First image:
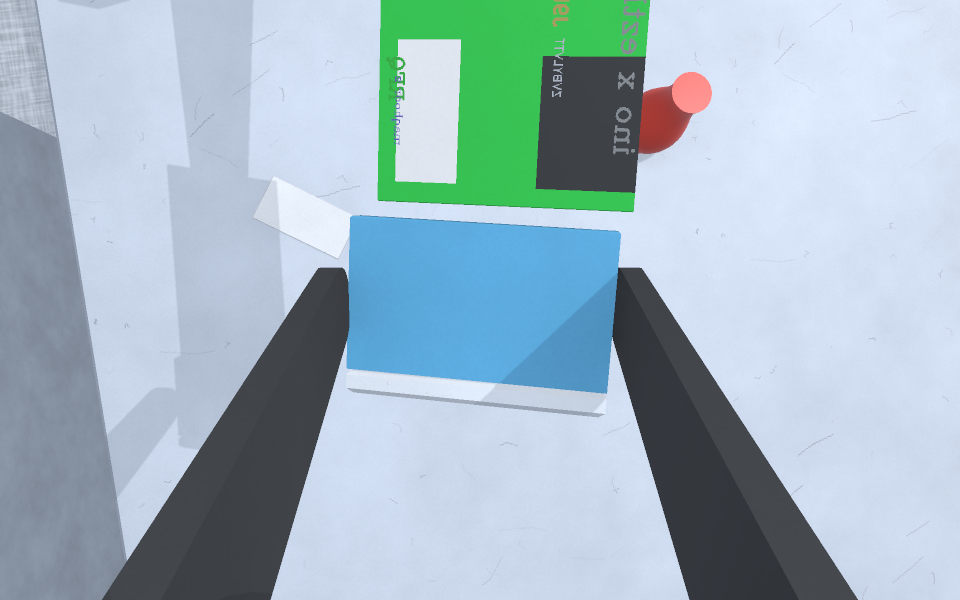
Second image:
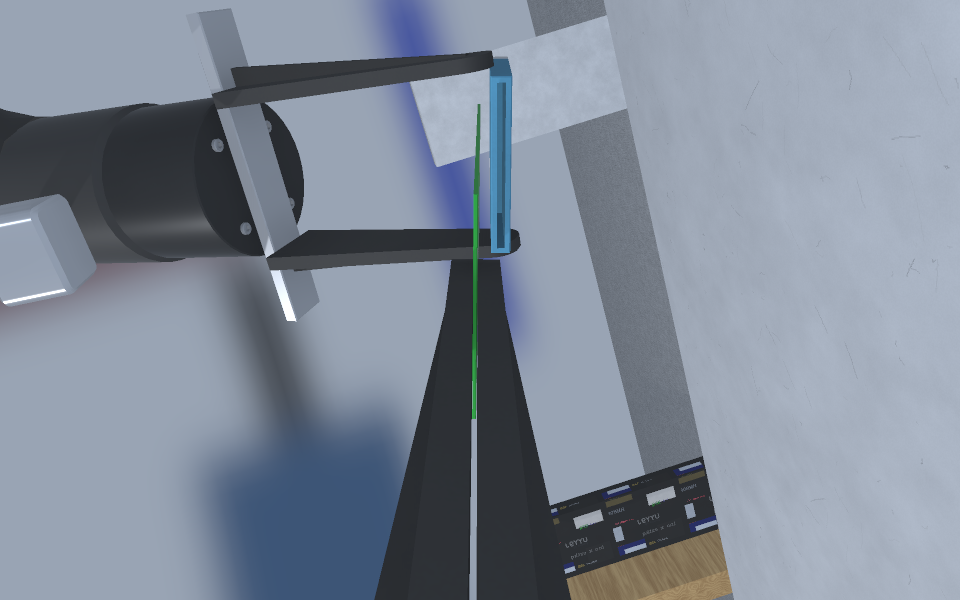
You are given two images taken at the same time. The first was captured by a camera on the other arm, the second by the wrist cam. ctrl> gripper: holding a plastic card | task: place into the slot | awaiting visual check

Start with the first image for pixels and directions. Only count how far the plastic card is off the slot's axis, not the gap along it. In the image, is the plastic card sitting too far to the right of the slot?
Yes

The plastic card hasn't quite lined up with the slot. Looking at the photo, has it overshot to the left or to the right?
It has overshot to the right.

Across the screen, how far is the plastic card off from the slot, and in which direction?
4 mm to the right

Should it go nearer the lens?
No
